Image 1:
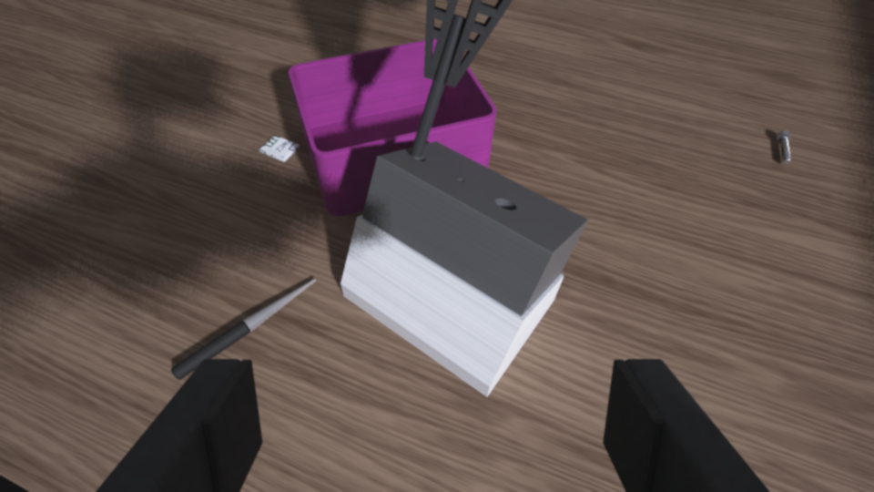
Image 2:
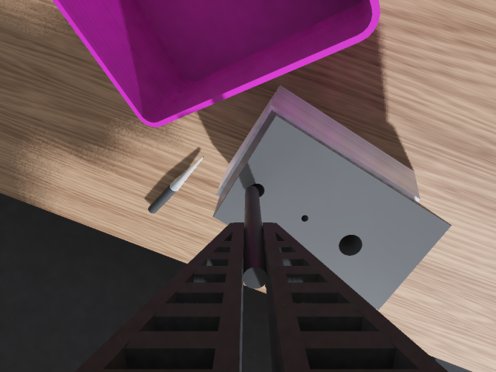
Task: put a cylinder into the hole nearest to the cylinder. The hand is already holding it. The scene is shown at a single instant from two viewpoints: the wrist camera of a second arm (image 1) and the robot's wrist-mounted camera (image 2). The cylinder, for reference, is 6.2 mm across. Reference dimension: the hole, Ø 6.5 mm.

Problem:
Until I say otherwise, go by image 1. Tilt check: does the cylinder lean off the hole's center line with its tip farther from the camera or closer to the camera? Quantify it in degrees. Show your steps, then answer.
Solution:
If it were straight, the cylinder would be seen about 70° from end-on
It's seen about 69° from end-on
Its rear end leans 70 - 69 = 1° closer to the camera, so its tip points farther from the camera
=> 1° farther

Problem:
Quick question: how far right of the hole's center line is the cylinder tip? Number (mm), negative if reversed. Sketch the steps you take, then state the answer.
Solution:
Tip at (416, 154), hole at (419, 157)
Gap along the axis ≈ 1.3 mm
Pushed straight in, it lands at (415, 157)
Its miss has a component of 4.5 px left
Scale that way ≈ 1.93 px/mm
Offset = 4.5 / 1.93 = 2.3 mm
=> -2.3

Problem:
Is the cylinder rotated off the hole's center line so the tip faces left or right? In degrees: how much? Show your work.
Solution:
Tip at (416, 154)
50 mm back along its center line: (446, 57)
If it were straight, that would be at (444, 57)
The difference has a component of 2.3 px right
At about 2.15 px/mm, that's 2.3 / 2.15 = 1.1 mm
Its rear end leans asin(1.1 / 50) = 1° that way, so its tip points left
=> 1° left

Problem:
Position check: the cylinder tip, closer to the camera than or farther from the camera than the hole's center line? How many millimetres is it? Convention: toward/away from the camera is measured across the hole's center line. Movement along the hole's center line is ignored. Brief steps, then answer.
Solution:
Image 1: tip at (416, 154), hole at (419, 157)
Image 2: tip at (251, 192), hole at (257, 190)
Let g be the gap along the axis, d the offset away from image 1's camera, and s the offset to the right in image 1
s ≈ -2.3 mm
In image 1 it looks 1.0 mm out along the axis: 0.94 g + 0.35 d = 1.0
In image 2 it looks 0.9 mm out along the axis: 0.3 g - 0.95 d + 0.07 s = 0.9
Solving: g = 1.3 mm, d = -0.7 mm
=> 0.7 mm closer

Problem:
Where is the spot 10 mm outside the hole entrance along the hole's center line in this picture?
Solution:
(425, 140)

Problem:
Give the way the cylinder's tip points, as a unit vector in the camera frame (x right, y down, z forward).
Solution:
[-0.30, 0.81, 0.51]

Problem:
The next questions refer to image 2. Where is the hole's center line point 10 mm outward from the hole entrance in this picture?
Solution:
(257, 197)

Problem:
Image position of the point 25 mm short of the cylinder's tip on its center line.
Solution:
(252, 213)

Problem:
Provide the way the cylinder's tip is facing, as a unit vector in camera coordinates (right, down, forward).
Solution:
[0.00, -0.29, 0.96]

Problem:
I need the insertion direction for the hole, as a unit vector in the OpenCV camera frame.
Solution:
[0.02, -0.28, 0.96]

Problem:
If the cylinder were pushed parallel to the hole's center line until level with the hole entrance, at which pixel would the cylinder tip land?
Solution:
(251, 191)

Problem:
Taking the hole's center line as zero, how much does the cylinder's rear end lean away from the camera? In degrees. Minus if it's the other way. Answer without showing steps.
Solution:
1
